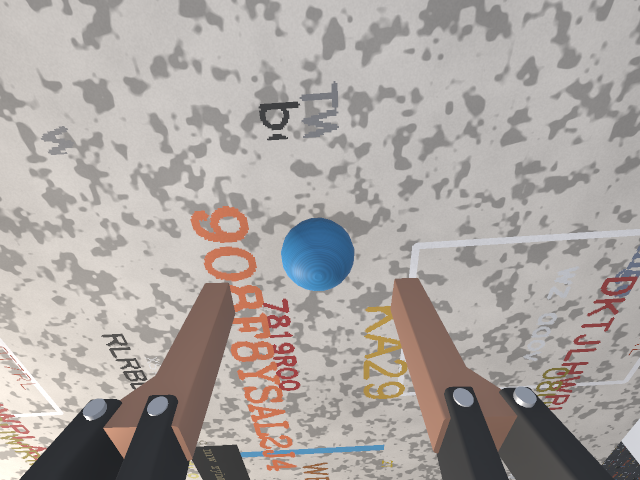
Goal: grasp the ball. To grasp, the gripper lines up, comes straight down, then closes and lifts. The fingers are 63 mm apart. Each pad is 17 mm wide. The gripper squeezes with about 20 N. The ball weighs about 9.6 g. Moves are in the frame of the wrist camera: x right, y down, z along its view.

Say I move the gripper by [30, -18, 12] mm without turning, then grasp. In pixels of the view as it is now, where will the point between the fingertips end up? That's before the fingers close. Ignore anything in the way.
[383, 250]

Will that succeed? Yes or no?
No

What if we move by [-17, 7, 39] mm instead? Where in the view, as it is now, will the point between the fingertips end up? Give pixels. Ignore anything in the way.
[281, 296]

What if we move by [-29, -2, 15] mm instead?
[247, 287]

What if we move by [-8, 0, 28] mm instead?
[297, 286]

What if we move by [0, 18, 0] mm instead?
[312, 343]
